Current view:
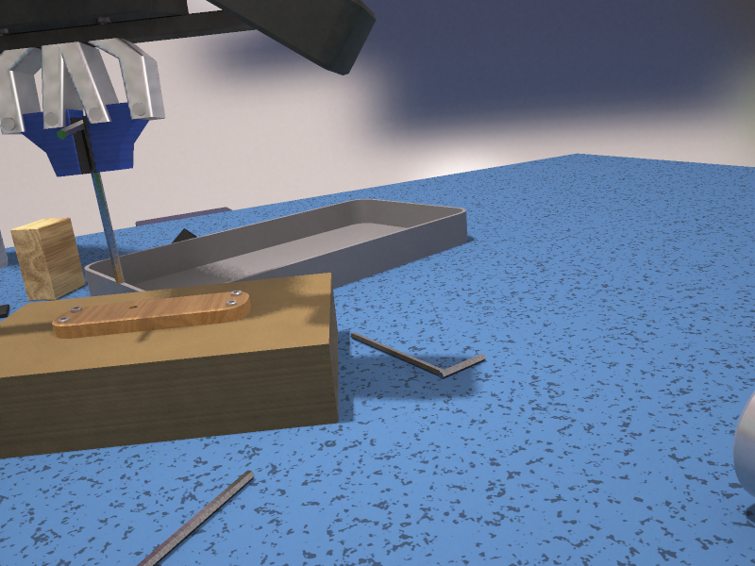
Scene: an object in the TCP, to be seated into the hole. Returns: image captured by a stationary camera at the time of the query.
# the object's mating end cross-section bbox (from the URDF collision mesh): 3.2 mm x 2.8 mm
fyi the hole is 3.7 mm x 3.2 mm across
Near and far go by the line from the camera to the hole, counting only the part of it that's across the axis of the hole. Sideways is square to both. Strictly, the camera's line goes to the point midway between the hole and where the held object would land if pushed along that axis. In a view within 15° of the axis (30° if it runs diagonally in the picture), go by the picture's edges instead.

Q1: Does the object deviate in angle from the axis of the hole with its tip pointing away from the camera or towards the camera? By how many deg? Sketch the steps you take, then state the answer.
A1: If it were straight, the object would be seen about 76° from end-on
It's seen about 70° from end-on
Its back end leans 76 - 70 = 6° towards the camera, so its tip points away from the camera
Final answer: 6° away

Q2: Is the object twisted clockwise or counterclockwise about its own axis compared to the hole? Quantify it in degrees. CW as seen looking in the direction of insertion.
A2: Can't tell exactly from this view: somewhere between 26° clockwise and 27° counterclockwise. I'd look again from closer, or from another side.

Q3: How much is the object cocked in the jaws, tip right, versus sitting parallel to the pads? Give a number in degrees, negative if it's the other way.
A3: -2

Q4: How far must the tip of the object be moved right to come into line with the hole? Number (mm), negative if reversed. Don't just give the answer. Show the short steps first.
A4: Tip at (120, 282), hole at (132, 307)
Gap along the axis ≈ 10.6 mm
Pushed straight in, it lands at (125, 307)
Its miss has a component of 6.9 px left
Scale that way ≈ 2.66 px/mm
Offset = 6.9 / 2.66 = 2.6 mm
Final answer: 2.6

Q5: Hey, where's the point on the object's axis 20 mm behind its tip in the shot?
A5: (109, 234)

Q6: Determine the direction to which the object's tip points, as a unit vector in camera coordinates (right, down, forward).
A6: [0.06, 0.92, 0.39]

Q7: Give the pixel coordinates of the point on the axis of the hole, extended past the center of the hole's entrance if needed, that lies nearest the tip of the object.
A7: (127, 281)
